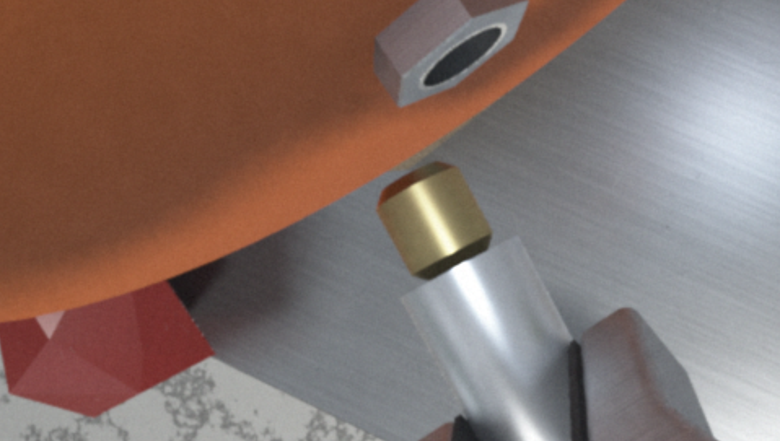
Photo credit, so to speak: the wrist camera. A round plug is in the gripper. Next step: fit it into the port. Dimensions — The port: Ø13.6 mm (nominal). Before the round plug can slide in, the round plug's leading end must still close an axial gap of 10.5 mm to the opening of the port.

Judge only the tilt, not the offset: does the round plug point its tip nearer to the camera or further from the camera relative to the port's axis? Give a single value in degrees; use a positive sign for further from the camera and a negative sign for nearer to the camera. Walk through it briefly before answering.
Tip at x=410, y=176
30 mm back along its center line: x=512, y=365
If it were straight, that would be at x=532, y=354
The difference has a component of 0.9 px further from the camera
At about 0.75 px/mm, that's 0.9 / 0.75 = 1.2 mm
Its rear end leans asin(1.2 / 30) = 2° that way, so its tip points nearer to the camera
So: -2
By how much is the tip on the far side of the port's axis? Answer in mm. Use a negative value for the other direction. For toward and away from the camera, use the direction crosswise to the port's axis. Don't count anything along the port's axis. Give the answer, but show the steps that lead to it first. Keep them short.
Tip at x=410, y=176, port at x=462, y=57
Gap along the axis ≈ 10.5 mm
Pushed straight in, it lands at x=366, y=113
Its miss has a component of 9.6 px nearer to the camera
Scale that way ≈ 1.88 px/mm
Offset = 9.6 / 1.88 = 5.1 mm
So: -5.1
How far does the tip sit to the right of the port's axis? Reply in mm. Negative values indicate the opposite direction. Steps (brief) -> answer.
Tip at x=410, y=176, port at x=462, y=57
Gap along the axis ≈ 10.5 mm
Pushed straight in, it lands at x=366, y=113
Its miss has a component of 110.5 px to the left
Scale that way ≈ 7.15 px/mm
Offset = 110.5 / 7.15 = 15.5 mm
So: -15.5
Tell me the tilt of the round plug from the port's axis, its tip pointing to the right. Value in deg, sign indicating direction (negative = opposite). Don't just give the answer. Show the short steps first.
Tip at x=410, y=176
30 mm back along its center line: x=512, y=365
If it were straight, that would be at x=532, y=354
The difference has a component of 23.5 px to the left
At about 7.02 px/mm, that's 23.5 / 7.02 = 3.3 mm
Its rear end leans asin(3.3 / 30) = 6° that way, so its tip points to the right
So: 6
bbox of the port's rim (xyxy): [423, 26, 501, 86]
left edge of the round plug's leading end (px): x=381, y=192
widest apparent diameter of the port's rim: 95 px
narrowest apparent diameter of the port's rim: 24 px
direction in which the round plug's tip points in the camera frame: [-0.47, -0.88, -0.12]
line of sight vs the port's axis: 76°
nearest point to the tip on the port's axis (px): x=504, y=119
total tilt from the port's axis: 7°
